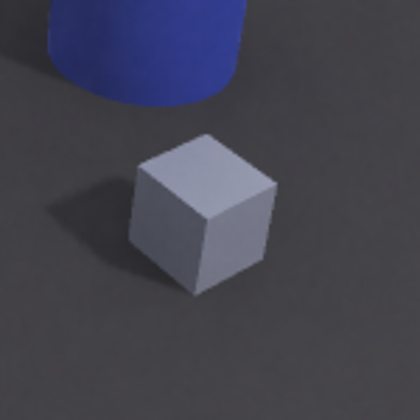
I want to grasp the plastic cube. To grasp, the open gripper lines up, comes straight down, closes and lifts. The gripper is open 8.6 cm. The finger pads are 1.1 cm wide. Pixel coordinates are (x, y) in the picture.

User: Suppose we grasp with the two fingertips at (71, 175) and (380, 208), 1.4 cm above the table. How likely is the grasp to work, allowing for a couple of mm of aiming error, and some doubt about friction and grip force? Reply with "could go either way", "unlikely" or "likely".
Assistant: unlikely
